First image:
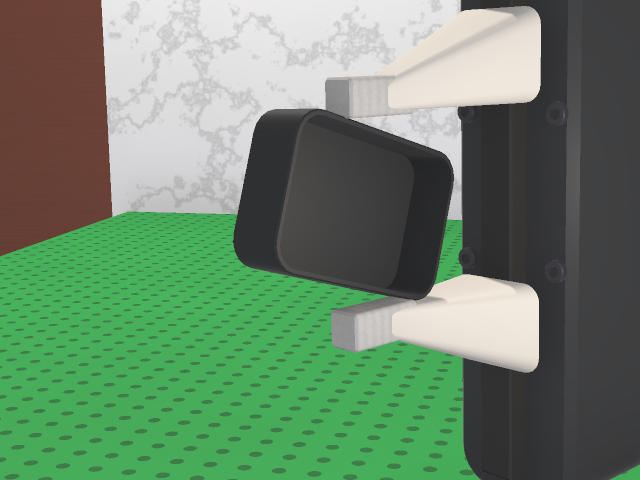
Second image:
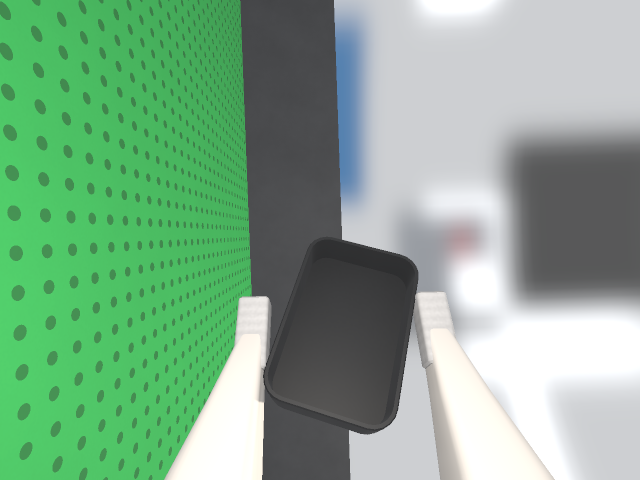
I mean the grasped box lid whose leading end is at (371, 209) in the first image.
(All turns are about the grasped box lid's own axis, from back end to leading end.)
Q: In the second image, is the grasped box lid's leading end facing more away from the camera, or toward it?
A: Toward
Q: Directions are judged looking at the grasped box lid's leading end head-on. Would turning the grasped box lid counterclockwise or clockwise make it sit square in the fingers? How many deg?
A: Counterclockwise, 17.8°
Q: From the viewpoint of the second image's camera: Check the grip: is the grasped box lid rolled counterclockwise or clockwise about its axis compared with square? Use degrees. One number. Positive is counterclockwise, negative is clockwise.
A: -17.8
